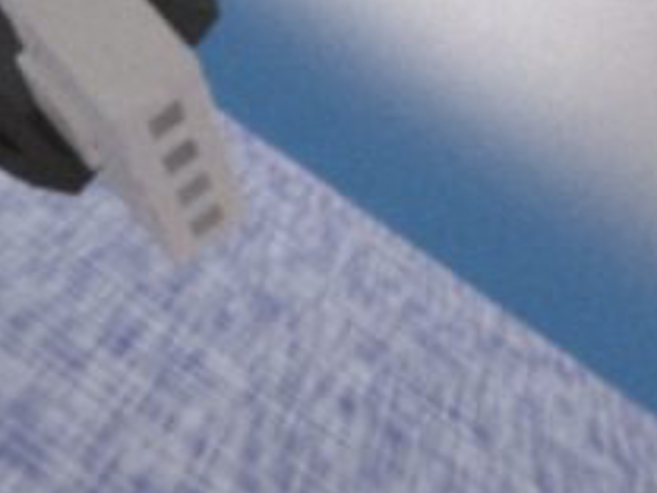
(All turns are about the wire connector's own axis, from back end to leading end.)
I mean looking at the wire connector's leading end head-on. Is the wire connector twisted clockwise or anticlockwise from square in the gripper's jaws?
clockwise
